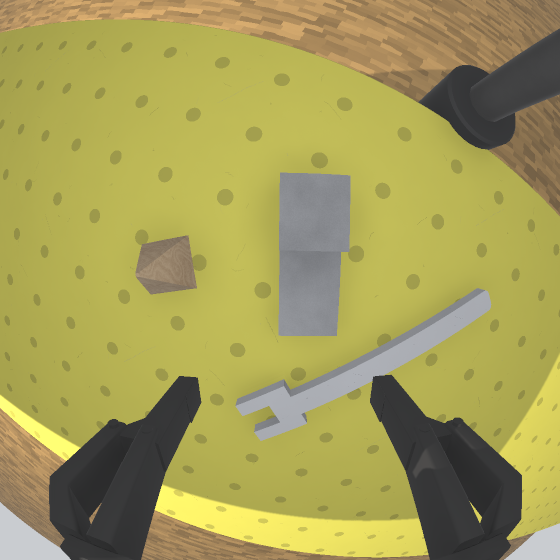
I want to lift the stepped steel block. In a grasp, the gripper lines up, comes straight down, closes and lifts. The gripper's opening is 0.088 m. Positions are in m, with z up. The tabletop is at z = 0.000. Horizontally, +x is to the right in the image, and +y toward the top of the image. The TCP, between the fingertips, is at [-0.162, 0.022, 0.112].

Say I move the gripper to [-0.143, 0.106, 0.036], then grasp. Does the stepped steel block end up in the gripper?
Yes
